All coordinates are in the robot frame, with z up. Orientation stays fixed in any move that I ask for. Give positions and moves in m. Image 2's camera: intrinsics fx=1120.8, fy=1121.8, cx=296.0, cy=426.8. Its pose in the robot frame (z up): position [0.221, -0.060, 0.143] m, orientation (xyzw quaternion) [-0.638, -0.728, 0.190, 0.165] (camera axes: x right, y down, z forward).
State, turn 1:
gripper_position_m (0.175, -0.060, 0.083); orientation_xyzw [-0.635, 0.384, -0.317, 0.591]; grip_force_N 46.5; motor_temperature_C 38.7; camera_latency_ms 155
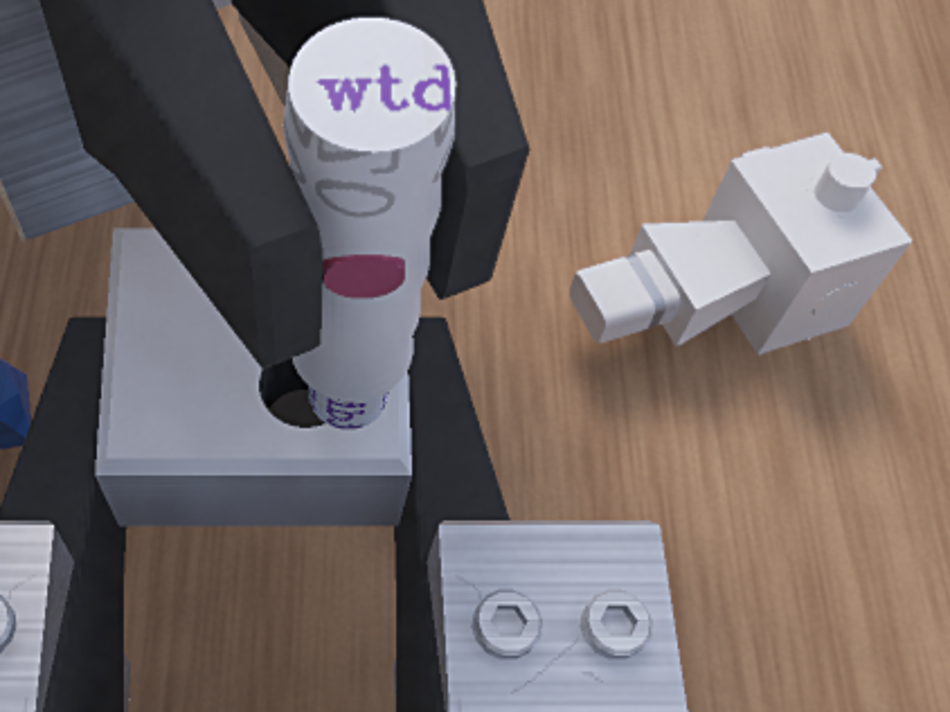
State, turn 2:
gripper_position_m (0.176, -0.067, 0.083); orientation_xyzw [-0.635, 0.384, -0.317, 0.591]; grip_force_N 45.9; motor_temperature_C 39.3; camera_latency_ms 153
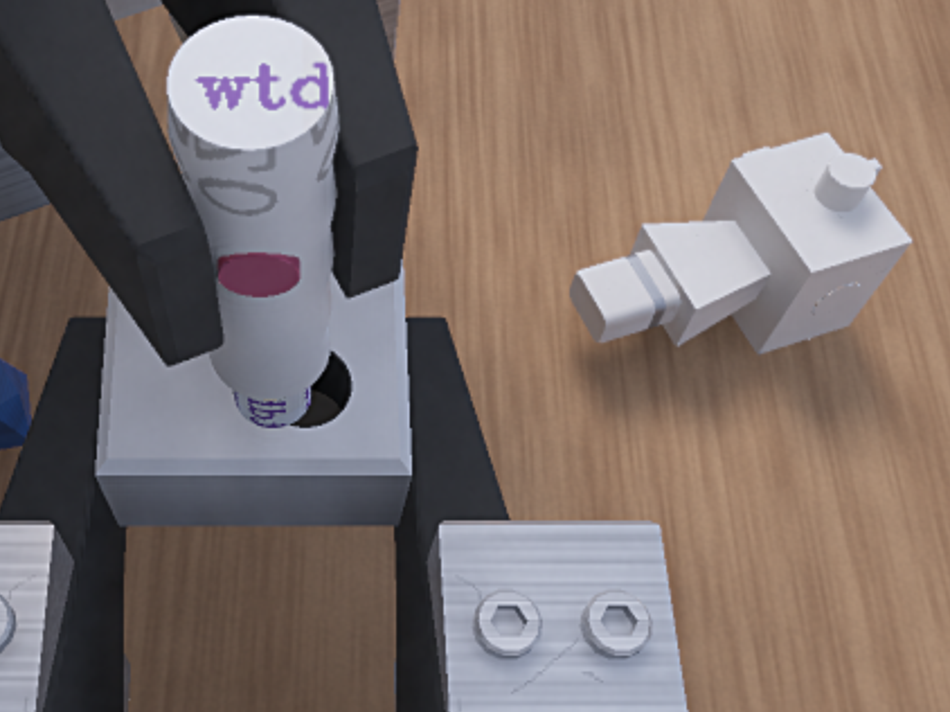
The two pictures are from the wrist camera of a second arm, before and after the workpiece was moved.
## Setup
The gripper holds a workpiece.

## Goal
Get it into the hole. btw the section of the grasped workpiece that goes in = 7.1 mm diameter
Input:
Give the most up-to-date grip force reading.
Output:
45.9 N
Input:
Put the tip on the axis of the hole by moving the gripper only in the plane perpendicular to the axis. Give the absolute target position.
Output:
(0.175, -0.064, 0.083)
